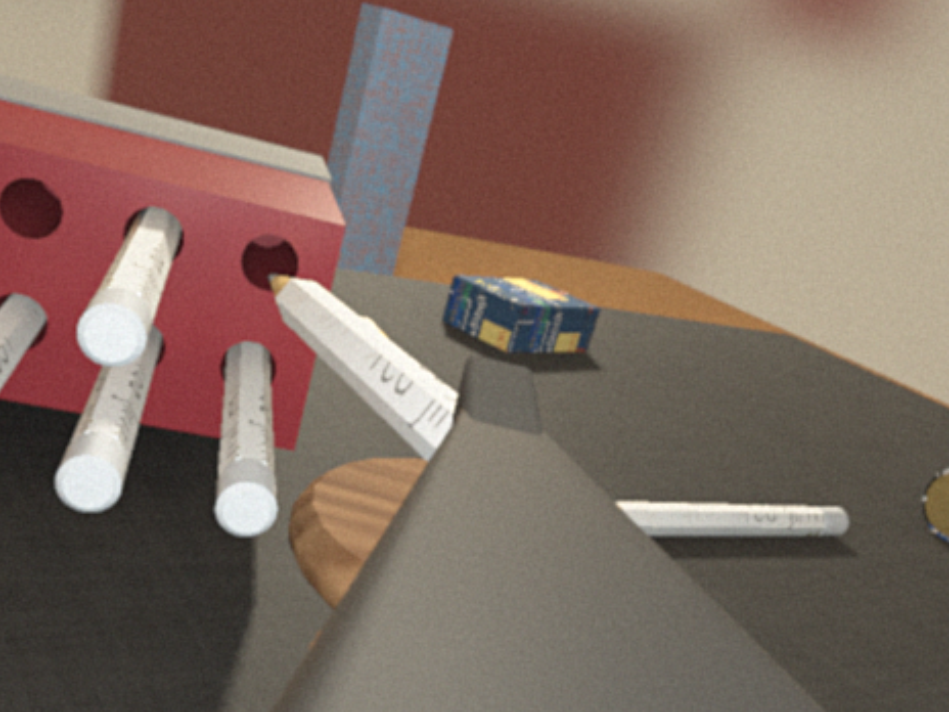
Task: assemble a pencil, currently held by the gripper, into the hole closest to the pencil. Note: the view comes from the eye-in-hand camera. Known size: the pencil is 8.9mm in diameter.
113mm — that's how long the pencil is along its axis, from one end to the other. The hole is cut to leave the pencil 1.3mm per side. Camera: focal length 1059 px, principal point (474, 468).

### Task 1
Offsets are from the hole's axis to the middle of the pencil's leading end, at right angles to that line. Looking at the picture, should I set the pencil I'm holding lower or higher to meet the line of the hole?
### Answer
higher

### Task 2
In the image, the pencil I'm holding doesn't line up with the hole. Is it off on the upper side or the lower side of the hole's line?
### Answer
lower

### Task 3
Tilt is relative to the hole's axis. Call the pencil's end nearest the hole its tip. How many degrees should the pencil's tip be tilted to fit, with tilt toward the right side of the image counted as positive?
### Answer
14°
